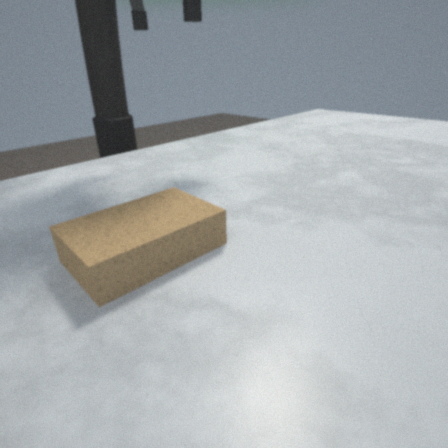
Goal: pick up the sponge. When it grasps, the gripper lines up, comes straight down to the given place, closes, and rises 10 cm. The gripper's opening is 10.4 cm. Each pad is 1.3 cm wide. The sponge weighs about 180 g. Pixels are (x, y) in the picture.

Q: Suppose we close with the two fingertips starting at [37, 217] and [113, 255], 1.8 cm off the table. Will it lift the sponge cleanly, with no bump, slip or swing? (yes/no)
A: no
